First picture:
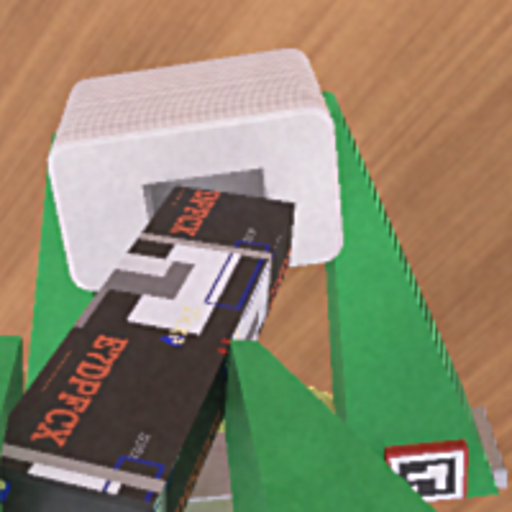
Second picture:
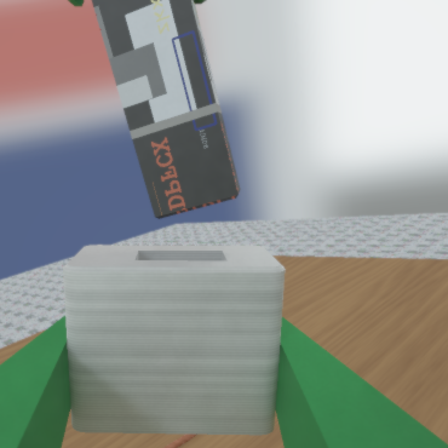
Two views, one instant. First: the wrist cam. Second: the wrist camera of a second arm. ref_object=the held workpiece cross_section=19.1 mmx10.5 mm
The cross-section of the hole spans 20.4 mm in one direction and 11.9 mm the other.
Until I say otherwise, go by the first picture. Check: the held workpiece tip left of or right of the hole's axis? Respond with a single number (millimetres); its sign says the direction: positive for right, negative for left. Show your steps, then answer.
Tip at [233, 222], hole at [207, 208]
Gap along the axis ≈ 11.2 mm
Pushed straight in, it lands at [230, 195]
Its miss has a component of 24.7 px right
Scale that way ≈ 5.99 px/mm
Offset = 24.7 / 5.99 = 4.1 mm
=> 4.1

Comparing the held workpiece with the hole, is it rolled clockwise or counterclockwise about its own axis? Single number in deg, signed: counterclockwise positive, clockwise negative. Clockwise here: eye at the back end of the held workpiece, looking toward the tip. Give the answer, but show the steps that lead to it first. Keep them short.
Across its tip, its midline runs from [179, 214] to [289, 230]
Matched to the hole, that would run from [180, 223] to [289, 221]
So it's rolled about 10° clockwise
=> -10

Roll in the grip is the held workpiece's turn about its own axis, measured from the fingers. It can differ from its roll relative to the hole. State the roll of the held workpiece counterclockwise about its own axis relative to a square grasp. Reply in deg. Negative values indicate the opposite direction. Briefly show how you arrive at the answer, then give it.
Across its tip, its midline runs from [179, 214] to [289, 230]
Square in the fingers, that would run from [179, 213] to [289, 231]
So it's rolled about 1° counterclockwise
=> 1

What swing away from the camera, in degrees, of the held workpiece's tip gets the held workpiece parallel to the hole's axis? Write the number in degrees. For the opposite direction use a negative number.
1

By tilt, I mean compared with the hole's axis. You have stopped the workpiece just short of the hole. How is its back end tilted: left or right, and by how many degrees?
Left, 16°

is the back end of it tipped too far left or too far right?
left

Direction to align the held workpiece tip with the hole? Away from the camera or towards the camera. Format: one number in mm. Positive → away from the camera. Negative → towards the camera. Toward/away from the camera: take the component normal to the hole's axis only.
2.1

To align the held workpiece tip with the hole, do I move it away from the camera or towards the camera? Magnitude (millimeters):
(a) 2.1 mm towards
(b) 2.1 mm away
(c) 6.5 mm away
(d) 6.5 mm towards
b

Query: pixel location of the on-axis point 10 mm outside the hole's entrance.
[208, 233]

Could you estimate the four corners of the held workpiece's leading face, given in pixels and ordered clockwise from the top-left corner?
[180, 188], [291, 203], [287, 256], [178, 239]

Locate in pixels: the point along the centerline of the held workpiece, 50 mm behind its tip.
[132, 400]

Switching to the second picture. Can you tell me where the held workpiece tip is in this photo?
[199, 205]

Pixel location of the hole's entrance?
[180, 255]

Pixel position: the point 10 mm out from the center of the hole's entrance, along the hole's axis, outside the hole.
[180, 212]

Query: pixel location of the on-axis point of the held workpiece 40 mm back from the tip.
[149, 20]

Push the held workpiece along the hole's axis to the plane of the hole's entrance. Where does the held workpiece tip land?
[198, 253]

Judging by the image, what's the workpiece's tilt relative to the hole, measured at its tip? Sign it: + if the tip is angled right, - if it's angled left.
16°

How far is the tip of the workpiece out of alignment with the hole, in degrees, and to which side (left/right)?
16 degrees, right
